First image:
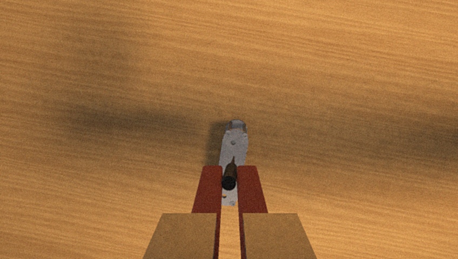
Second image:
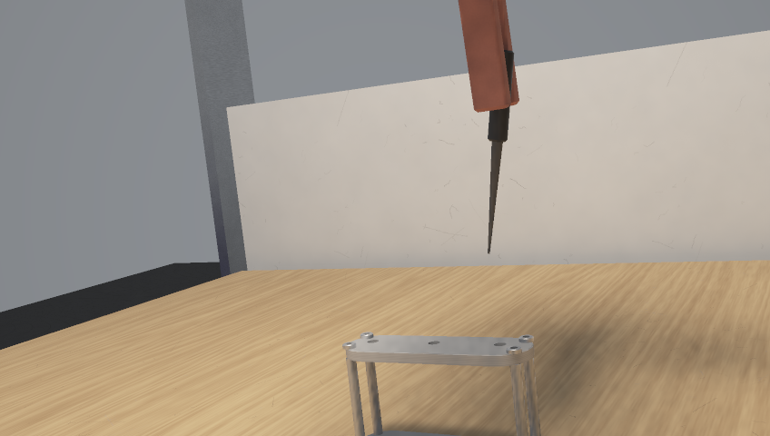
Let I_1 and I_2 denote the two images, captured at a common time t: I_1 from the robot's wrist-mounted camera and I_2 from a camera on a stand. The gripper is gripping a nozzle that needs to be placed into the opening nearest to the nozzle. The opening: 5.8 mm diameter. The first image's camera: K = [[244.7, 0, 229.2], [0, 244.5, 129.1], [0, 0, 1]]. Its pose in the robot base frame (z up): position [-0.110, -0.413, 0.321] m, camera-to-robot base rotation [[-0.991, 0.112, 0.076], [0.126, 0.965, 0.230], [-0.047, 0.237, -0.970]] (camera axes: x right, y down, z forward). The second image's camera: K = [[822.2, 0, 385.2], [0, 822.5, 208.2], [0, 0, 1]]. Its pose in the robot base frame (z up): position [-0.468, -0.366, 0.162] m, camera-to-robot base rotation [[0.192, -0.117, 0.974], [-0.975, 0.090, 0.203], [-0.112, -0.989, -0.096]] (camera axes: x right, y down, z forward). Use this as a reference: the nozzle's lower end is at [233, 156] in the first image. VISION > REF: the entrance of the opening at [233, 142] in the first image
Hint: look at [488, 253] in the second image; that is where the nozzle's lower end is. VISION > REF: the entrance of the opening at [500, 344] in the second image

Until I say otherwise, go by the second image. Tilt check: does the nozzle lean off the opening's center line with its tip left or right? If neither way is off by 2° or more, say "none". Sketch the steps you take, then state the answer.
Tip at [488, 253]
50 mm back along its center line: [497, 144]
If it were straight, that would be at [477, 144]
The difference has a component of 19.2 px right
At about 2.23 px/mm, that's 19.2 / 2.23 = 8.6 mm
Its rear end leans asin(8.6 / 50) = 10° that way, so its tip points left
=> Left
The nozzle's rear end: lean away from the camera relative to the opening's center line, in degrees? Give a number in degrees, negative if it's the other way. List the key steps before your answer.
If it were straight, the nozzle would be seen about 81° from end-on
It's seen about 79° from end-on
Its rear end leans 81 - 79 = 2° toward the camera, so its tip points away from the camera
=> -2
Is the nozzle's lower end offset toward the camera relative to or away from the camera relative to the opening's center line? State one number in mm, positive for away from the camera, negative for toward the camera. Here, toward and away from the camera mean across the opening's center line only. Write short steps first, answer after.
The second image: tip at [488, 253], opening at [500, 344]
The first image: tip at [233, 156], opening at [233, 142]
Let g be the gap along the axis, d the offset away from the second image's camera, and s the offset to the right in the second image
s ≈ -1.0 mm
In the second image it looks 41.4 mm out along the axis: 0.96 g + 0.27 d = 41.4
In the first image it looks 2.5 mm across the axis (right is positive): -0.95 d - 0.32 s = 2.5
Solving: g = 43.8 mm, d = -2.3 mm
=> -2.3
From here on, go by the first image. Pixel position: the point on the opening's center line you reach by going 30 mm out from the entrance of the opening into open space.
[232, 151]
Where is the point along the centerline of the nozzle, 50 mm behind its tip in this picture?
[231, 167]
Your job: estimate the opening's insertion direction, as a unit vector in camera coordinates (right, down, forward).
[0.05, -0.24, 0.97]
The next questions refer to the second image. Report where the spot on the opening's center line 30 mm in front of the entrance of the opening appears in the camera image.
[493, 281]
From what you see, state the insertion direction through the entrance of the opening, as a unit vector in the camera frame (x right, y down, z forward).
[0.11, 0.99, 0.10]
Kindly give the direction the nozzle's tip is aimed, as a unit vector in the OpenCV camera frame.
[-0.06, 0.99, 0.15]
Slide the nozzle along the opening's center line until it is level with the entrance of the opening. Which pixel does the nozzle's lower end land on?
[498, 345]
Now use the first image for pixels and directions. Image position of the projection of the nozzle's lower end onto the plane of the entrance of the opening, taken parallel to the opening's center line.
[235, 143]
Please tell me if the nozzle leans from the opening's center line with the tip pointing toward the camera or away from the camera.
Away
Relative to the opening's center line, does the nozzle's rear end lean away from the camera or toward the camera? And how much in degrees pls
Toward, 10°
